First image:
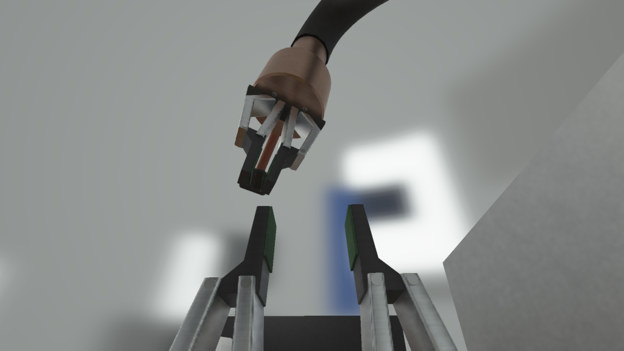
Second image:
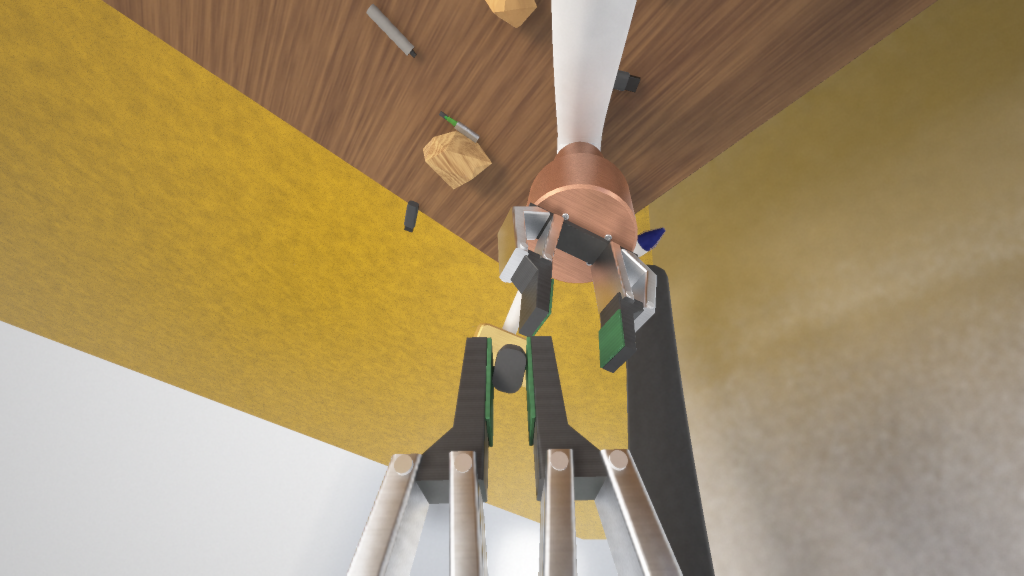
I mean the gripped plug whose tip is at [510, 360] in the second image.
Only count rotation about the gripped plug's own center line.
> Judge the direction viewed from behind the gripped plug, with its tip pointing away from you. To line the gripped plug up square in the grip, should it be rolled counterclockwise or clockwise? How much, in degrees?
13° counterclockwise
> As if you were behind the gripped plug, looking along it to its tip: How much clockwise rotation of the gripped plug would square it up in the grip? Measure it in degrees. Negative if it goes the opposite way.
-13
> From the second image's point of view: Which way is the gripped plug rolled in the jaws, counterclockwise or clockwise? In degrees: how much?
13° clockwise
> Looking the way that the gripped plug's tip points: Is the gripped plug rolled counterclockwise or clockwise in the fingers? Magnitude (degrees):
13° clockwise
